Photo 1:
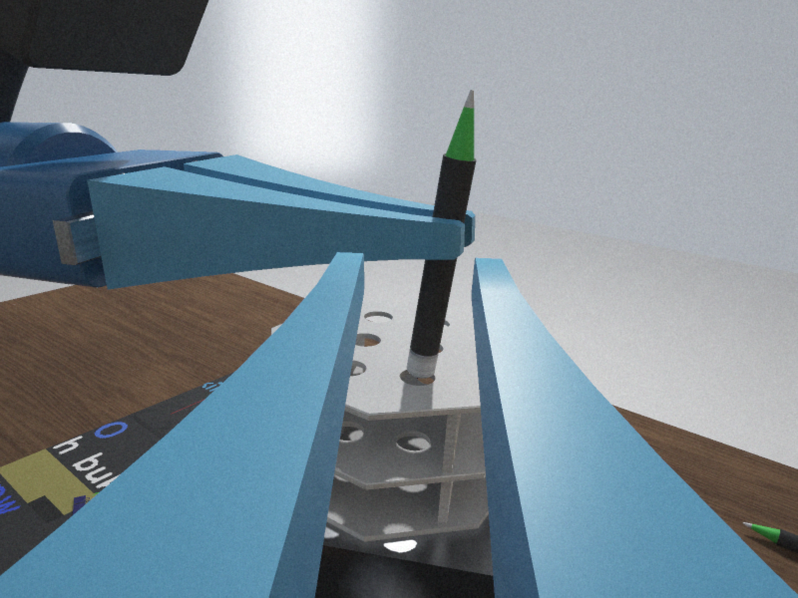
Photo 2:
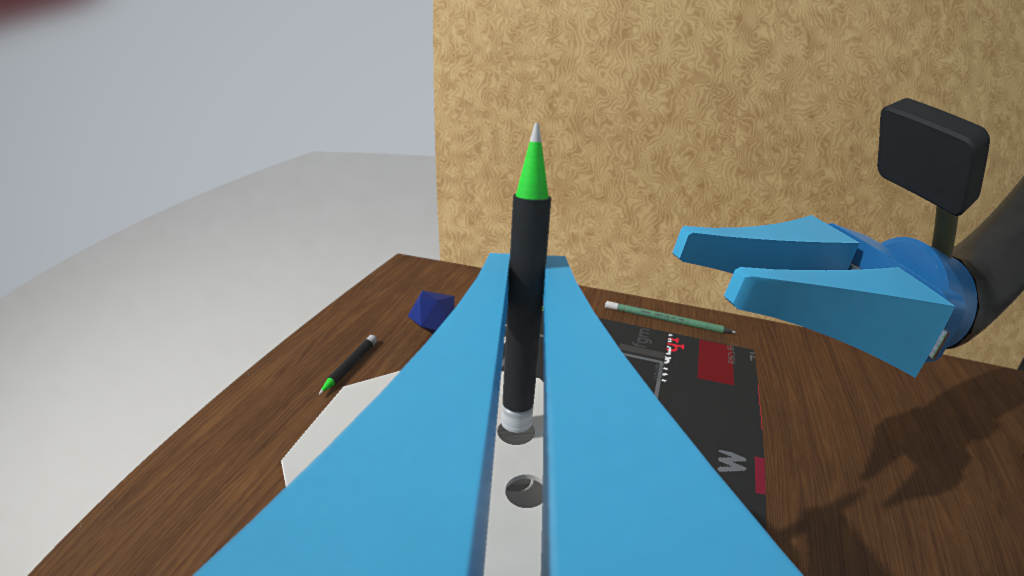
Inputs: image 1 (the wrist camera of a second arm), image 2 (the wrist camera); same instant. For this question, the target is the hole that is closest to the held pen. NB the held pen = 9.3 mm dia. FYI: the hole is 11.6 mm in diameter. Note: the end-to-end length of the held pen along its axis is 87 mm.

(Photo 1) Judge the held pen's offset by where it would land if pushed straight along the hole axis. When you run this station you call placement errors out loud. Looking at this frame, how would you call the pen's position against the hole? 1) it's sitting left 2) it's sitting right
2

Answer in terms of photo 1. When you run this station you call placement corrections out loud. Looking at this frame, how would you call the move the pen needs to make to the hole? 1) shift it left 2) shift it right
1

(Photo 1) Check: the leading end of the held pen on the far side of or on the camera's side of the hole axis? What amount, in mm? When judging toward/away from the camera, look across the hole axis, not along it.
Camera's side, 0.2 mm

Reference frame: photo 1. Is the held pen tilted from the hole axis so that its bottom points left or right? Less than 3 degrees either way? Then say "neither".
Left

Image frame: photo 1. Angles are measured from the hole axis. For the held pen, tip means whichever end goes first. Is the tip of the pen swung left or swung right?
It's swung left.

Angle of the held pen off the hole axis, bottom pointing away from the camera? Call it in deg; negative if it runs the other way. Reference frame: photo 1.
3

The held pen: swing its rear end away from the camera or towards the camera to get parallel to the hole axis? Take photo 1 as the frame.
Away
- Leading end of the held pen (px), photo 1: (420, 372)
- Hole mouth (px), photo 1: (417, 376)
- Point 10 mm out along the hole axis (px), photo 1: (419, 348)
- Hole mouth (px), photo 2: (516, 431)
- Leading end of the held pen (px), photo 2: (516, 425)
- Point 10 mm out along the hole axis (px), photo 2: (516, 407)
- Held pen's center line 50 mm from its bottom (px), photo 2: (527, 270)
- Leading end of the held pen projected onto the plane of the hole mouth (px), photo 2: (516, 429)
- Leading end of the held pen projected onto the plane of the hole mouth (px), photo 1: (419, 377)
